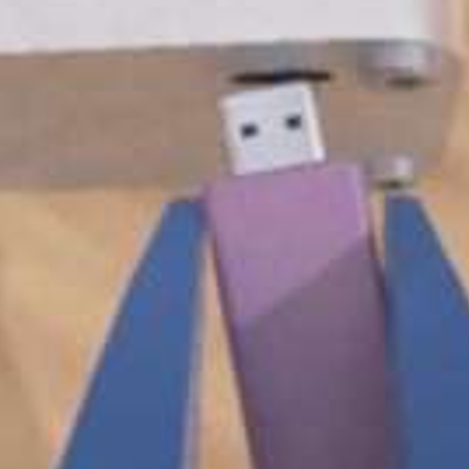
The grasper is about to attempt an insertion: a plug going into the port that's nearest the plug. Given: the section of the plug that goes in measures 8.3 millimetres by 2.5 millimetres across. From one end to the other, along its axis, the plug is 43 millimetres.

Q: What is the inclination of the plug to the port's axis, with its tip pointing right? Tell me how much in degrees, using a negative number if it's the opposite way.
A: -9
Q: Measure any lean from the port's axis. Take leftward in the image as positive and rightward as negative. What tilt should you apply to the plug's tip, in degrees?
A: -9°
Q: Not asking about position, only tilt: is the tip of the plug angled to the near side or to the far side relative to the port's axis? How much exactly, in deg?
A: 11° to the near side
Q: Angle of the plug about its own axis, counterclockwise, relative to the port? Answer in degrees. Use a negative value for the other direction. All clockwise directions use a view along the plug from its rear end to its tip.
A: -2
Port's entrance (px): (280, 77)
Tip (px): (264, 87)
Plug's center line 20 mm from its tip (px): (308, 328)
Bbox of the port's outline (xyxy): [227, 70, 333, 84]
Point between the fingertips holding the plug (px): (293, 216)
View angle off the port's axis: 73°
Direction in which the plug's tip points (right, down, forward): [-0.18, -0.98, 0.07]
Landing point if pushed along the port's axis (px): (263, 77)
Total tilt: 14°
